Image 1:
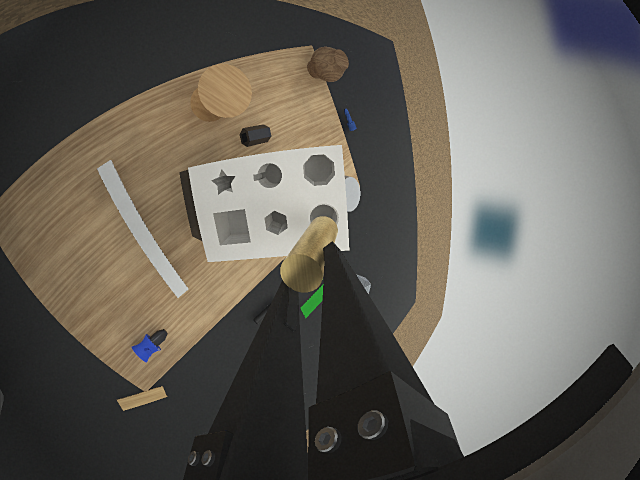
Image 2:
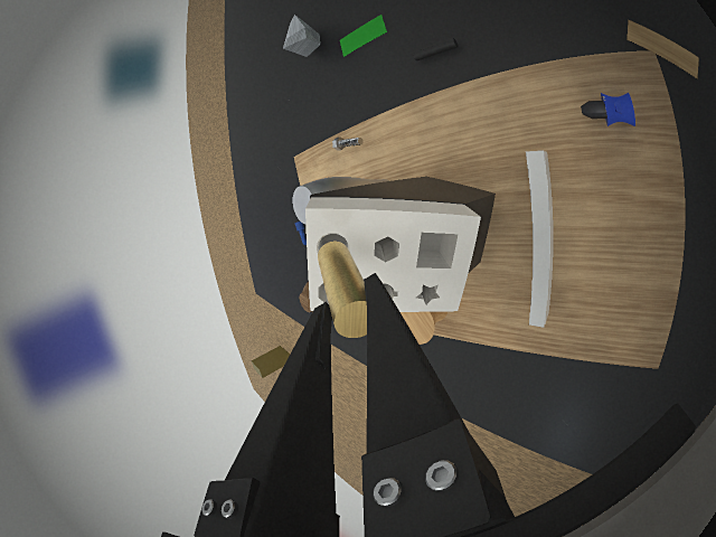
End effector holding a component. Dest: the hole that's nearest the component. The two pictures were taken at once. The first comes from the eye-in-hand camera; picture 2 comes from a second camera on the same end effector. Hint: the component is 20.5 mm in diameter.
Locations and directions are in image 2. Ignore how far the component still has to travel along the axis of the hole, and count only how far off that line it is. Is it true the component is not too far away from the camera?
Yes

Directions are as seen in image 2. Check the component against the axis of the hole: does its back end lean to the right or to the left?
Right

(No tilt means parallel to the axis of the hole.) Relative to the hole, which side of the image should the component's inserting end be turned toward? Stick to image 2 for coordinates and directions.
Right
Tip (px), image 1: (323, 230)
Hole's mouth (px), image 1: (323, 218)
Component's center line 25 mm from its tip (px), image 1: (316, 243)
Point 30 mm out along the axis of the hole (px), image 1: (325, 229)
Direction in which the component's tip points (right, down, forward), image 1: [0.21, -0.36, 0.91]
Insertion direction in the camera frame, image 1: [0.01, -0.34, 0.94]
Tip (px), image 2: (333, 256)
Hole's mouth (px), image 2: (333, 248)
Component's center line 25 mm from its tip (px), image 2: (340, 275)
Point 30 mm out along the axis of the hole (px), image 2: (331, 268)
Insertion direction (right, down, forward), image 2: [0.00, -0.48, 0.87]
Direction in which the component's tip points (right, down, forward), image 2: [-0.20, -0.47, 0.86]
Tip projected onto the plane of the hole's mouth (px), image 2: (334, 243)
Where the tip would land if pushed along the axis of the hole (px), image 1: (322, 222)

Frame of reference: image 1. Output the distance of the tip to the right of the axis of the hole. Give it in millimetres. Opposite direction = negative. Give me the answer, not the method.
-0.6
